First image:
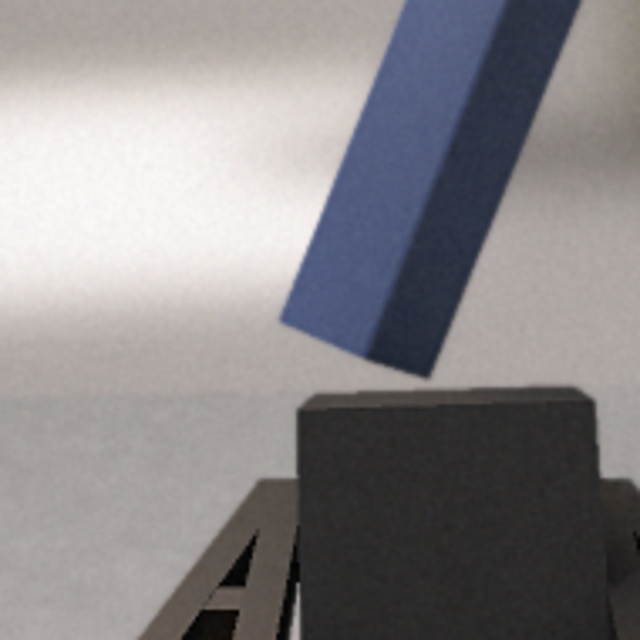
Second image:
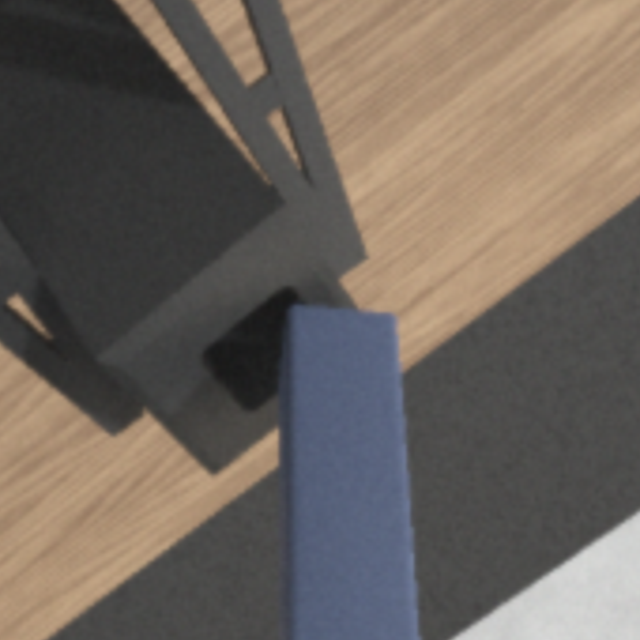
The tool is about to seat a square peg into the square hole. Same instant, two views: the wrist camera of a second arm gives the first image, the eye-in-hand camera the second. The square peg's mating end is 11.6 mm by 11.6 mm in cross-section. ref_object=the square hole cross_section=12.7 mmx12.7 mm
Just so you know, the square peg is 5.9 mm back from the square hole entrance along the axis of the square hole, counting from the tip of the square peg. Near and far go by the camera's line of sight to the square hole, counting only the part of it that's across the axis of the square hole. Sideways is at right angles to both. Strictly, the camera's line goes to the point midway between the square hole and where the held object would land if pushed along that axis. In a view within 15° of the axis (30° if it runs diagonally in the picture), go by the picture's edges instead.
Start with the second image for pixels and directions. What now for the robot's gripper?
Tilt the square peg's rear end 23° right and 14° farther from the camera, pivoting on its tip. Roll it 34° counterclockwise, as seen from its rear end. Move the square peg 5.8 mm left. Then slide it straight in.
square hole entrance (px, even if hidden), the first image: [418, 410]
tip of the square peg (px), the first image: [354, 351]
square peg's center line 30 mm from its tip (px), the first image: [473, 53]
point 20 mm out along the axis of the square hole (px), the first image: [410, 204]
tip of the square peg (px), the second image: [336, 352]
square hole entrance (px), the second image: [268, 351]
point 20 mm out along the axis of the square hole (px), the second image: [356, 468]
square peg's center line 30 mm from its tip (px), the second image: [343, 562]
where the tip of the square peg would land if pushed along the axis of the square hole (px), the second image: [311, 319]
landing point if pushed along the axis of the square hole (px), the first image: [356, 413]

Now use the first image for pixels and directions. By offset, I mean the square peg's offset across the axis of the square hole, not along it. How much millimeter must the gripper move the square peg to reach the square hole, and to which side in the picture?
5.8 mm to the right

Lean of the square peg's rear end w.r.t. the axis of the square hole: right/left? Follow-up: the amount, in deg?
right, 24°
